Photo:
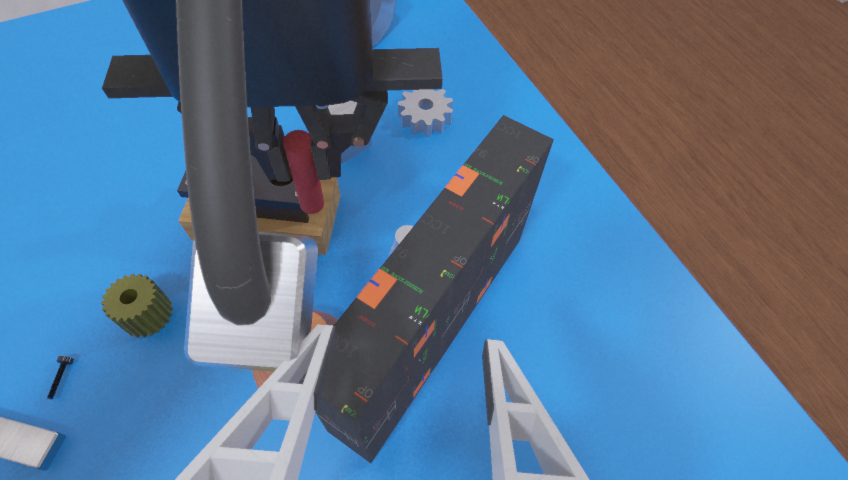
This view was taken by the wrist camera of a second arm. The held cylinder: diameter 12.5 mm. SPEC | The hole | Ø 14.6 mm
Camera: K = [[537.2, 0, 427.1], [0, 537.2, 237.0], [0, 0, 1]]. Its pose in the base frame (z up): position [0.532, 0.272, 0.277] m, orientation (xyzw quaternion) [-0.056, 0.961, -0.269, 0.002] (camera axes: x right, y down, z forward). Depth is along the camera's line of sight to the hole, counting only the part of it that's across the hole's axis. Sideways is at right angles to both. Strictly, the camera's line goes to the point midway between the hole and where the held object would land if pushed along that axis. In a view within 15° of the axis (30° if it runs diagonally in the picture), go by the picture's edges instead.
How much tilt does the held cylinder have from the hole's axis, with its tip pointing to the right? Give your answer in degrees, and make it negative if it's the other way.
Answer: -1
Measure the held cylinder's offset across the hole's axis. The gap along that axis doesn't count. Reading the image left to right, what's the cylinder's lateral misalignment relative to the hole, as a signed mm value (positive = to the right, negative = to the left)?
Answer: +10.7 mm
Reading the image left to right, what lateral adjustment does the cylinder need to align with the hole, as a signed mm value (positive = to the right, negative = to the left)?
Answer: -10.7 mm
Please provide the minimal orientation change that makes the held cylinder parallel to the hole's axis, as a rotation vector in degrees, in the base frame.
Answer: [4, 3, 0]
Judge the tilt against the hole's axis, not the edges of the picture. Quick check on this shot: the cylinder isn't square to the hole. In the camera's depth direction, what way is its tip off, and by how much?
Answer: Away from the camera, 5°
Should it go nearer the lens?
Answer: No
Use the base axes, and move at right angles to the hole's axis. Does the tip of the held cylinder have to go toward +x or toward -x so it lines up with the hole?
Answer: +x
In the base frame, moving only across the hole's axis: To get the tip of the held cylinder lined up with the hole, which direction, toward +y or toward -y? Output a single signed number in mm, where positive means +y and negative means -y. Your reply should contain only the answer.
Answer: -17.3
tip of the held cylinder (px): (312, 203)
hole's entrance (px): (282, 175)
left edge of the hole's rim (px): (268, 178)
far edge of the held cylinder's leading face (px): (309, 193)
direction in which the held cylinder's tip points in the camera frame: [-0.08, 0.45, 0.89]
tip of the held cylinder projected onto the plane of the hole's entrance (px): (312, 205)
